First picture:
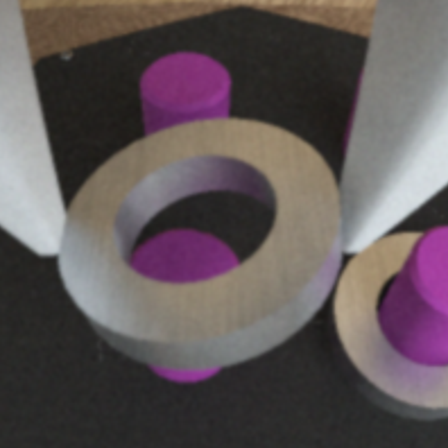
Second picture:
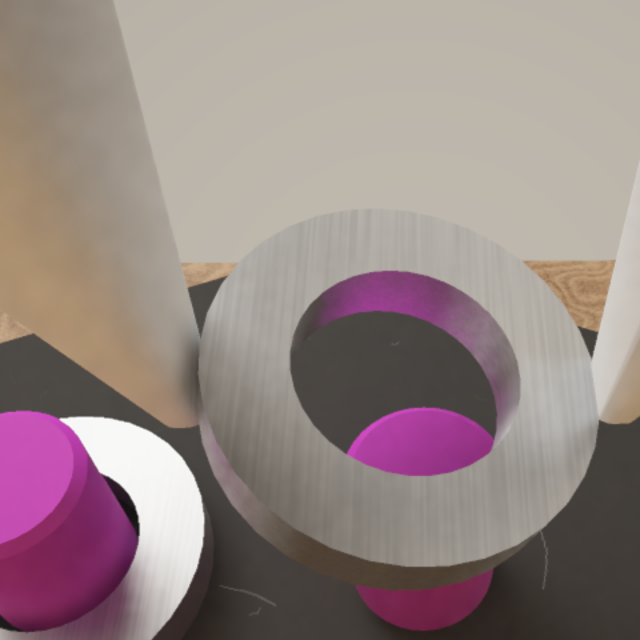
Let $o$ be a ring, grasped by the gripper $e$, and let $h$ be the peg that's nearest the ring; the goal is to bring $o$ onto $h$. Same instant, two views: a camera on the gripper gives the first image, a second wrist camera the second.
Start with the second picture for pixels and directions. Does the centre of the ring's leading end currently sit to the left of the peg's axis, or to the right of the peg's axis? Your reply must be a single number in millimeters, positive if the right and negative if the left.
-5

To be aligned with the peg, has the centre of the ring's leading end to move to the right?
yes

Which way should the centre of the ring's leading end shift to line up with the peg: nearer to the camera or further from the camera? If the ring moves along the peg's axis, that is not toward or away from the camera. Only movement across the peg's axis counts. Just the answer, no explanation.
nearer

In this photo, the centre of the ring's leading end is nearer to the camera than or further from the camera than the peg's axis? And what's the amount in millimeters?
3 mm further

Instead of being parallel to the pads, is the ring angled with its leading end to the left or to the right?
left

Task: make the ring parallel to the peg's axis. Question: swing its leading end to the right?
yes

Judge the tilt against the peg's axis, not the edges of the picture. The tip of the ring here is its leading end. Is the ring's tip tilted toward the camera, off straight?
No.

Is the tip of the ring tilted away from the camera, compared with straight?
Yes
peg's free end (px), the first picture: [182, 273]
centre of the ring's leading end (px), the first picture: [205, 247]
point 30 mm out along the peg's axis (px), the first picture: [177, 185]
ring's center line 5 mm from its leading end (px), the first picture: [199, 231]
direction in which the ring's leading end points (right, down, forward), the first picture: [0.21, 0.66, 0.72]
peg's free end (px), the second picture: [425, 473]
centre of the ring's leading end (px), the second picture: [392, 402]
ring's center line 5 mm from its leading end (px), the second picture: [400, 384]
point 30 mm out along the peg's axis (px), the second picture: [430, 350]
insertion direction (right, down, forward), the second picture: [-0.01, 0.60, 0.80]
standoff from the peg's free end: 15 mm
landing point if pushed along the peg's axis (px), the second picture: [393, 456]
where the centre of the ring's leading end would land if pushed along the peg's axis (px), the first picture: [205, 285]

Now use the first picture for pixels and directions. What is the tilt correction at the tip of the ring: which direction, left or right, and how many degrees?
Left, 12.5°

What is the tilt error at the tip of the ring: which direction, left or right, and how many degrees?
Right, 12.5°
